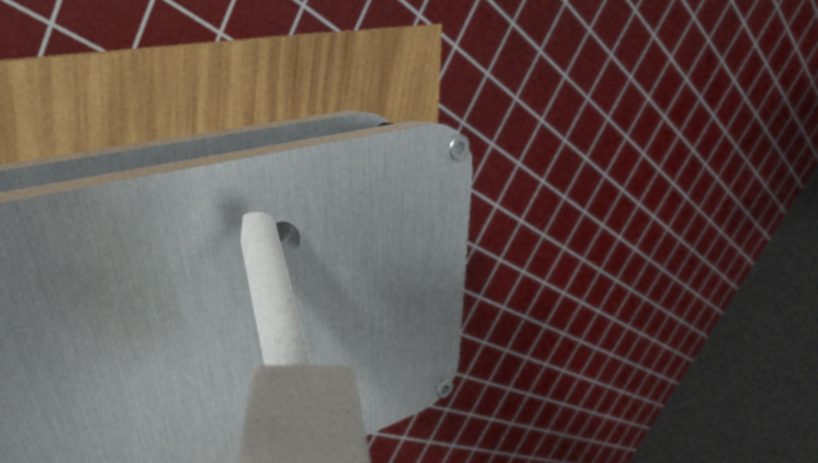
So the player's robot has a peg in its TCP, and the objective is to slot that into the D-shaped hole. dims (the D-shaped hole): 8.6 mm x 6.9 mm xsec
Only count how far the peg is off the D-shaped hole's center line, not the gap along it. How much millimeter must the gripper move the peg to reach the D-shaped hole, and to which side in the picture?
7.7 mm to the right
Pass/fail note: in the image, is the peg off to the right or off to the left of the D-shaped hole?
Off to the left
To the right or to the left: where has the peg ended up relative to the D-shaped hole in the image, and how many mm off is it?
To the left, 7.7 mm
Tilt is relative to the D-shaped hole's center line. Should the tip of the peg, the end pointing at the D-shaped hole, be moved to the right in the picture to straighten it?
No
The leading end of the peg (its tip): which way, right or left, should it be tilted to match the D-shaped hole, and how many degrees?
Left, 11°
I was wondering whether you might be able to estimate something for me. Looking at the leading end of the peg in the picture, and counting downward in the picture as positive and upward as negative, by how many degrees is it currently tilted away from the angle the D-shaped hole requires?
-28°
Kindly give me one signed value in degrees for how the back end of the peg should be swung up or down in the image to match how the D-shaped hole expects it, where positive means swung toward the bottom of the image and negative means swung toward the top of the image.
-28°
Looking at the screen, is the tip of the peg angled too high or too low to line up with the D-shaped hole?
Too high
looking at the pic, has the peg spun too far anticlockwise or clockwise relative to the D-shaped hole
clockwise
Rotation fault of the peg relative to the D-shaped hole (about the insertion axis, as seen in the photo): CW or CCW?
CW
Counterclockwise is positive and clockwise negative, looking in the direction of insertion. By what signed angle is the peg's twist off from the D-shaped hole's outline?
-5°
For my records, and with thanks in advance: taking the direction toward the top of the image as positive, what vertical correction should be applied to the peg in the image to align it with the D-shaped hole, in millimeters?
-6.1 mm
